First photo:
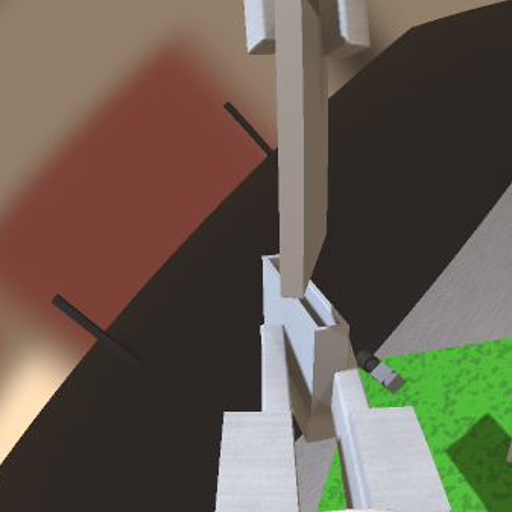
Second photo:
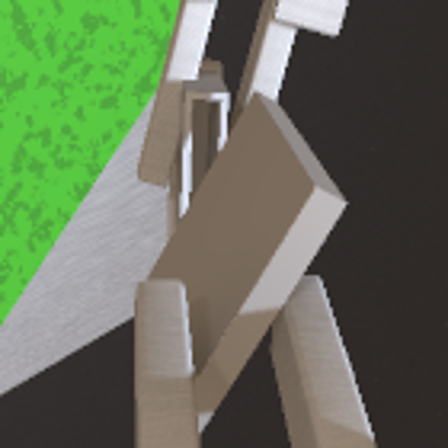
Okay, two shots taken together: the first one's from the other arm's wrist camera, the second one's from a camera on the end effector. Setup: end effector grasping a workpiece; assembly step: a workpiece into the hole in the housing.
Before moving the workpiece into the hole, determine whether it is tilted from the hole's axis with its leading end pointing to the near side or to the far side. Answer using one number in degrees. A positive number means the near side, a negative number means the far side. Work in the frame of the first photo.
0

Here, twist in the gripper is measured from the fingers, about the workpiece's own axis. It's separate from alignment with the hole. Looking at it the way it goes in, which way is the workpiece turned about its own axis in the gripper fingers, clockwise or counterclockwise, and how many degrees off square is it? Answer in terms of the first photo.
30° clockwise

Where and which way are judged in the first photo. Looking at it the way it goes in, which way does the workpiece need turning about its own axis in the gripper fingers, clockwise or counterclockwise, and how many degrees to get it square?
30° counterclockwise

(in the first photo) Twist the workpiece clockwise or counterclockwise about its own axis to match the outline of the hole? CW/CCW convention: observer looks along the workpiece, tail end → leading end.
Counterclockwise

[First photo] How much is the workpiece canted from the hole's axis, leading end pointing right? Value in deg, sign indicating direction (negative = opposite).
0

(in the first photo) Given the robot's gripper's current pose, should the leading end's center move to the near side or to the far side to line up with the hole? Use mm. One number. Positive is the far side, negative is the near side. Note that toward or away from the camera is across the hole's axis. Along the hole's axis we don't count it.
7.8
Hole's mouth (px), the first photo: (298, 284)
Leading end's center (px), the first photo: (307, 259)
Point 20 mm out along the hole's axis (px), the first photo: (299, 235)
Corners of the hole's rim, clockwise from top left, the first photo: (268, 257), (284, 255), (340, 323), (319, 326)
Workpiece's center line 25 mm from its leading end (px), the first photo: (308, 191)
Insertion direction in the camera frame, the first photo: [0.03, 0.86, 0.51]
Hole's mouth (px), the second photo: (201, 216)
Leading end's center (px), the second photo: (203, 203)
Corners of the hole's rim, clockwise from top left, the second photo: (193, 100), (220, 100), (208, 324), (184, 324)
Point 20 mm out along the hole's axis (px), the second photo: (206, 241)
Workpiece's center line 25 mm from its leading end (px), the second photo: (211, 234)
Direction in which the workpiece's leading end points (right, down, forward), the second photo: [0.01, -0.43, 0.90]
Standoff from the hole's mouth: 13.4 mm
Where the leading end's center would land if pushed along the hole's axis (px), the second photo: (200, 188)
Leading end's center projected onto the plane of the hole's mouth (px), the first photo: (307, 293)
